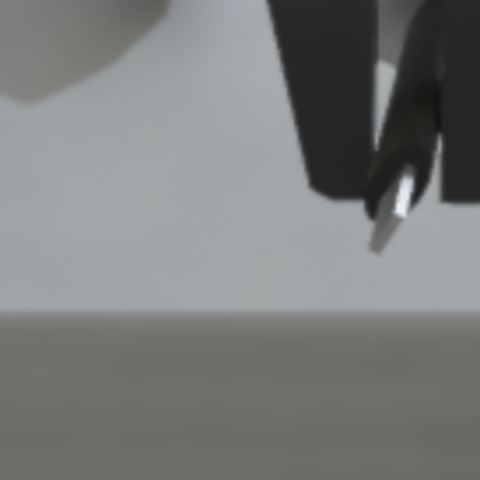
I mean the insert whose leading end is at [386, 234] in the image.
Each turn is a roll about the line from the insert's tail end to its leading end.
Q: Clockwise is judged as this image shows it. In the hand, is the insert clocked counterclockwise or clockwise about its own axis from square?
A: clockwise
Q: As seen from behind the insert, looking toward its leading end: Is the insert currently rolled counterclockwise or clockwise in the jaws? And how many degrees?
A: 30° counterclockwise
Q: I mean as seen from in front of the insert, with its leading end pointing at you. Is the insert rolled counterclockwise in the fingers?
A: no
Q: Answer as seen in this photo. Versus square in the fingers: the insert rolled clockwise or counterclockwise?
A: clockwise
